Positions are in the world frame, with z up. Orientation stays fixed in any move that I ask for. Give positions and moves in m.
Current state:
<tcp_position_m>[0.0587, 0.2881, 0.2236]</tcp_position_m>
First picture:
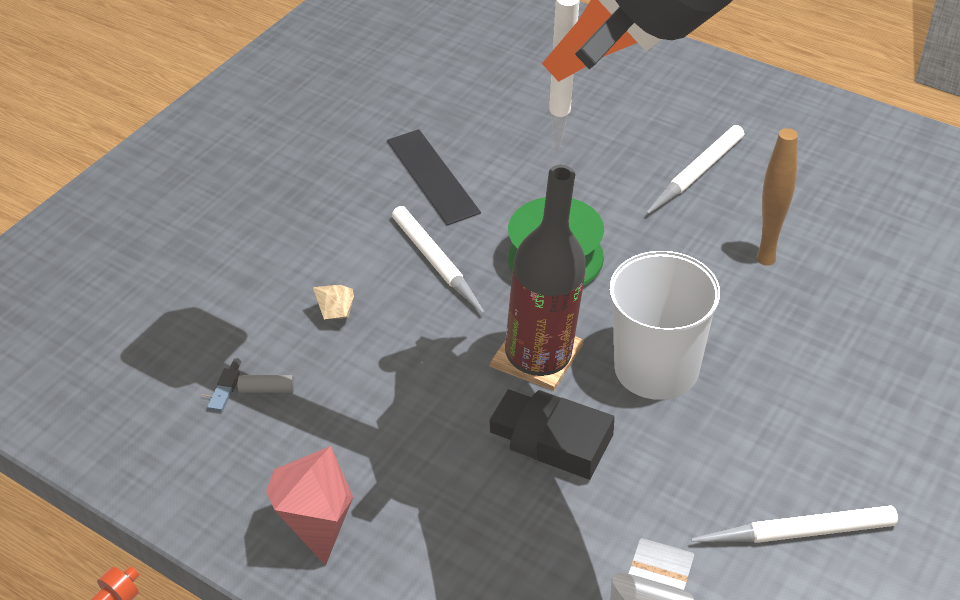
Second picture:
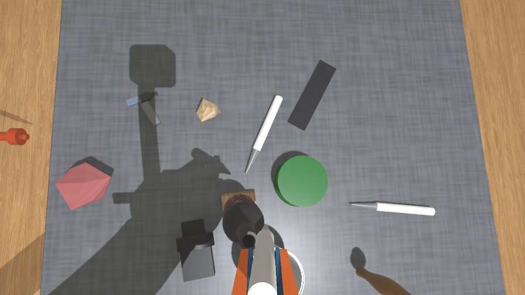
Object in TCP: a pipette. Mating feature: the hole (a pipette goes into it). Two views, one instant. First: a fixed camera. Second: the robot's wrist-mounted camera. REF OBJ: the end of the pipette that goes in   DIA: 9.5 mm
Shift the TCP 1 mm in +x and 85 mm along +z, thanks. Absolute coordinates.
[0.0597, 0.2881, 0.3086]
